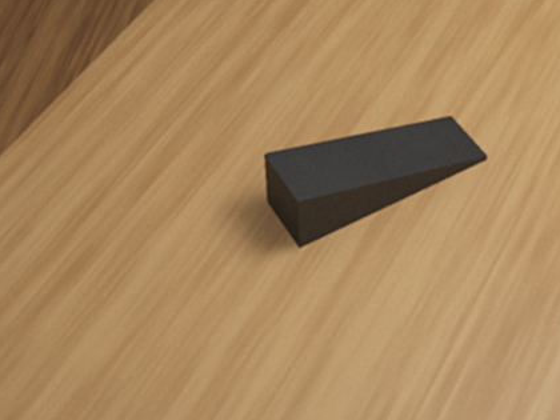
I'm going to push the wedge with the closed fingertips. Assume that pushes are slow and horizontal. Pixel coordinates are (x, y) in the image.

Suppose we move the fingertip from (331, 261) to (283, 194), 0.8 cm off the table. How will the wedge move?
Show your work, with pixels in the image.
In the image, it goes mostly up.
The center of mass is at (353, 177).
The push's line passes left of the center of mass.
Pushing up, left of the center of mass, turns it clockwise.
Answer: It slides, and turns clockwise by about 40° (seen from above).
